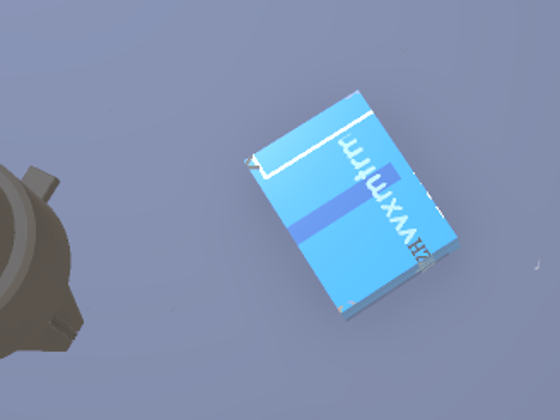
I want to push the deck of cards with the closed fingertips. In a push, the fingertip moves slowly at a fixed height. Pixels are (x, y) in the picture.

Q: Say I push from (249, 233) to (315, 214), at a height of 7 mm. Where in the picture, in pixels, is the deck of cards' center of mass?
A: (352, 203)

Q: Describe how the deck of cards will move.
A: It slides along with almost no turn.
